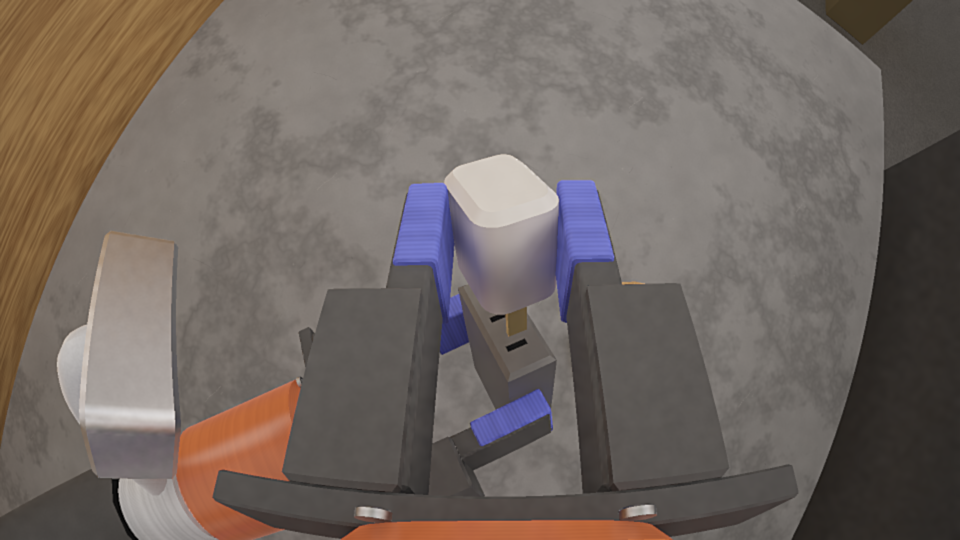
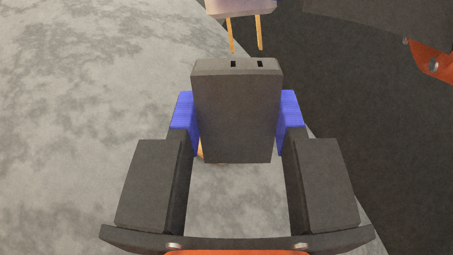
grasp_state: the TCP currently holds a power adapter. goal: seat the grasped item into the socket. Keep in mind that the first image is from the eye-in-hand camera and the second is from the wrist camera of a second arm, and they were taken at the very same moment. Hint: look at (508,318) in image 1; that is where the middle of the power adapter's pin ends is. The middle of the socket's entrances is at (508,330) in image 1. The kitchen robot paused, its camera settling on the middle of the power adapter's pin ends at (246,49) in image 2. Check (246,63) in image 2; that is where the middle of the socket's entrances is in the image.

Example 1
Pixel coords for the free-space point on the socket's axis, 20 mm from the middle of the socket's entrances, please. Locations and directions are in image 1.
(505,293)

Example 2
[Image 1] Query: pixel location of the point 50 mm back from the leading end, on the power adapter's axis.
(498,183)

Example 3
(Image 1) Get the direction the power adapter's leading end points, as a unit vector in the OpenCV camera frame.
[0.09, 0.73, 0.68]

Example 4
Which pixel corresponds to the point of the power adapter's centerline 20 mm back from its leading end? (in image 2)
(241,7)

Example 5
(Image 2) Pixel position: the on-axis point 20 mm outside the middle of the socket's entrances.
(246,22)

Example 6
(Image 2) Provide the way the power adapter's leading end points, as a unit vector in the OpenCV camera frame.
[0.14, 0.77, 0.62]

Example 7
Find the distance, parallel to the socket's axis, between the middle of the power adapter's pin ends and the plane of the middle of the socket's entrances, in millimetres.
6.9 mm

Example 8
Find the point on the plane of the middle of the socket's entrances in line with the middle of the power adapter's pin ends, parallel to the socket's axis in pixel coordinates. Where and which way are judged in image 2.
(246,63)

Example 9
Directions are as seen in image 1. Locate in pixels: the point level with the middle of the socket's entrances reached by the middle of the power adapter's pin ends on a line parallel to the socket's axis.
(509,330)

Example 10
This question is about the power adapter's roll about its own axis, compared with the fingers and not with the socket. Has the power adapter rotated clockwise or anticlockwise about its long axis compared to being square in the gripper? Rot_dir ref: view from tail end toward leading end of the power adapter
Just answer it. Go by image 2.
Anticlockwise

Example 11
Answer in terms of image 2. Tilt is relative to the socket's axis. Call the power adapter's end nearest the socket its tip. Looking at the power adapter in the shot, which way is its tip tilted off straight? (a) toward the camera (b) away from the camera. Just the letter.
a

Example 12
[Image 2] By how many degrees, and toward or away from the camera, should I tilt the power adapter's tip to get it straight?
2 degrees, away from the camera.

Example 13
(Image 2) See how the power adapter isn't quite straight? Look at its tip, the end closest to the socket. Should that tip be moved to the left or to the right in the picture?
Left

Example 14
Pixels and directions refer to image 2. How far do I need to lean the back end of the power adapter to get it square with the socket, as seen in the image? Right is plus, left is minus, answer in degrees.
6°

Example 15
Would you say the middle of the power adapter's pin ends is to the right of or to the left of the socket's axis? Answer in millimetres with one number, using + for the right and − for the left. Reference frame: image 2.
0.0

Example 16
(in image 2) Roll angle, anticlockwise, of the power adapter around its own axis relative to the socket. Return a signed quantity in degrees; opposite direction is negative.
0

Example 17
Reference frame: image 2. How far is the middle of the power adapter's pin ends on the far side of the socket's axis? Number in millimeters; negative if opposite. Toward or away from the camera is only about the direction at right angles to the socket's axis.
0.3
